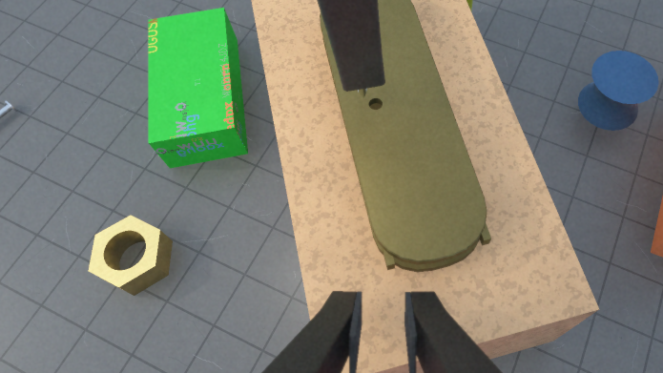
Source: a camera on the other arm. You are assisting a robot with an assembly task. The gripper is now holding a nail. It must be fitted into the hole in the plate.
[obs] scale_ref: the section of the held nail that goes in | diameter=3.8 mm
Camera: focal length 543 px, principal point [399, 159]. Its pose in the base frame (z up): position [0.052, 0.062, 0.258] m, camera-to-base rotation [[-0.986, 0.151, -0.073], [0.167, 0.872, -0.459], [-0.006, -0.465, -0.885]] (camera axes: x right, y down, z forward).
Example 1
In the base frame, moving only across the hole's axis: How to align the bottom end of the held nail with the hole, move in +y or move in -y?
+y
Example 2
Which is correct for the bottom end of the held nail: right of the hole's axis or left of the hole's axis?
left
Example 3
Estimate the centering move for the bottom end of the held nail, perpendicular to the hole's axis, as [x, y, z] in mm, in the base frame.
[-4.5, 3.6, 0.0]
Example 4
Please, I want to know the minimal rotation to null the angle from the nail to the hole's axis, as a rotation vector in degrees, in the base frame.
[5, -3, 0]
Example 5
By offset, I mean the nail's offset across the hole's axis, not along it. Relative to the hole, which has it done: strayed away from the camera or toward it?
away
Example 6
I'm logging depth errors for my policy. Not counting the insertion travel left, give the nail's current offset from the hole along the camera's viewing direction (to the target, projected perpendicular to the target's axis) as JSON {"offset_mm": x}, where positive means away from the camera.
{"offset_mm": 3}
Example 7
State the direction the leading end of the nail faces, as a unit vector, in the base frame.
[-0.05, -0.09, -0.99]
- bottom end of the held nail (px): [363, 97]
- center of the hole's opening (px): [375, 103]
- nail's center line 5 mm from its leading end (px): [362, 91]
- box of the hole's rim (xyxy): [368, 98, 382, 109]
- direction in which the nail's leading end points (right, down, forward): [0.04, 0.38, 0.93]
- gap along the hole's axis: 1 mm
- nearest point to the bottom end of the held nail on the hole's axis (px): [375, 102]
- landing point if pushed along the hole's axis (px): [363, 98]
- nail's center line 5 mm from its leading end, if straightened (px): [363, 90]
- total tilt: 6°
